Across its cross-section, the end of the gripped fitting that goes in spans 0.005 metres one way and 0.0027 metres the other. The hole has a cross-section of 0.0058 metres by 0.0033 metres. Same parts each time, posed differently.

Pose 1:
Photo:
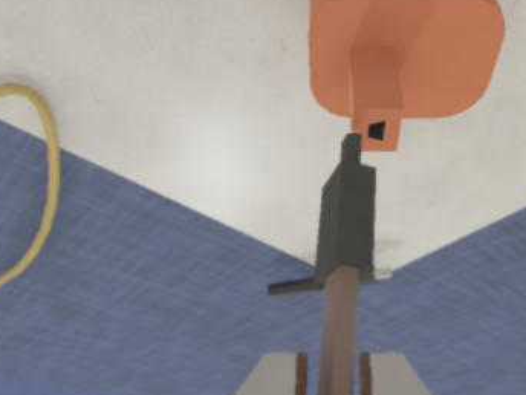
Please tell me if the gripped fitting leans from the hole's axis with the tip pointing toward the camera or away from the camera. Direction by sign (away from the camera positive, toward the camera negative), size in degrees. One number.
-6

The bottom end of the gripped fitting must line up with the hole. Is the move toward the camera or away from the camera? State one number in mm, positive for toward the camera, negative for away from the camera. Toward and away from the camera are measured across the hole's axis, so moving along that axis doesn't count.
-1.0

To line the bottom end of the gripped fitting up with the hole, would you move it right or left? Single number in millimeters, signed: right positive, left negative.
5.0
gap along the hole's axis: 2.6 mm

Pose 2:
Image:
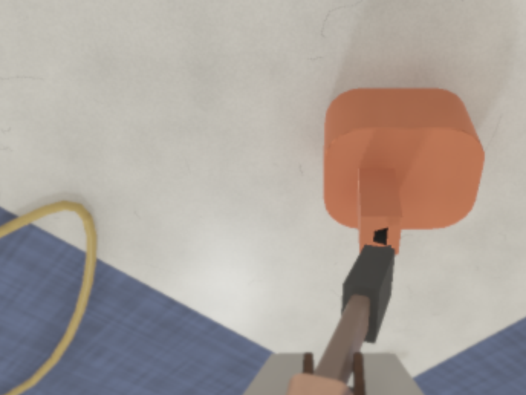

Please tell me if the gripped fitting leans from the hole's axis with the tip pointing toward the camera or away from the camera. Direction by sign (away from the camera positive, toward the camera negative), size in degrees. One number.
23

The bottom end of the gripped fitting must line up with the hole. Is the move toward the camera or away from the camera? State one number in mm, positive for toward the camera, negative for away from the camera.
1.2

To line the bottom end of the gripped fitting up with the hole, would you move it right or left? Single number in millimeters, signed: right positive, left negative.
-0.6
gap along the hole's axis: 4.5 mm

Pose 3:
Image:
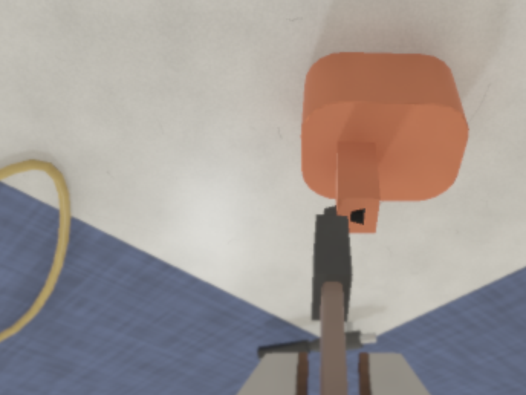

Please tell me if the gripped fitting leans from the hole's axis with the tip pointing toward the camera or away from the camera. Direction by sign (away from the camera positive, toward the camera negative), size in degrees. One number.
16

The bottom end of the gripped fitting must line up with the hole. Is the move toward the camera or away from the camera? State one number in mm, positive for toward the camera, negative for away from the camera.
-2.4

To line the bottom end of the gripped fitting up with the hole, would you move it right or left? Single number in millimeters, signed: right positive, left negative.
6.2
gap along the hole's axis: 1.3 mm

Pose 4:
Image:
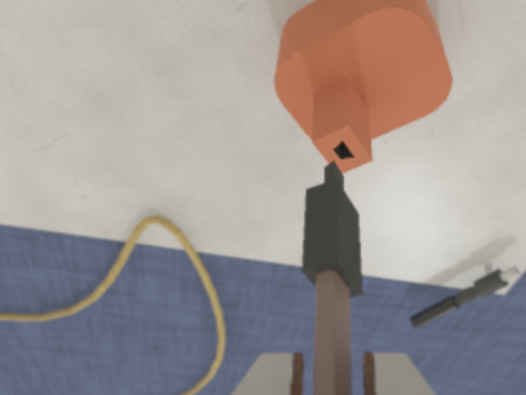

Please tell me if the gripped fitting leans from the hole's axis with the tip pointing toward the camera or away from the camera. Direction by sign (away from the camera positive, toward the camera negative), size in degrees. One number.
0

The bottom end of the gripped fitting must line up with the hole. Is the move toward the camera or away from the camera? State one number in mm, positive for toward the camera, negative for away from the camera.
-4.3

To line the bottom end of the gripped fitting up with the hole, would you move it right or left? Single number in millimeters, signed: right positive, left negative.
2.1
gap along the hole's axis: 10.6 mm
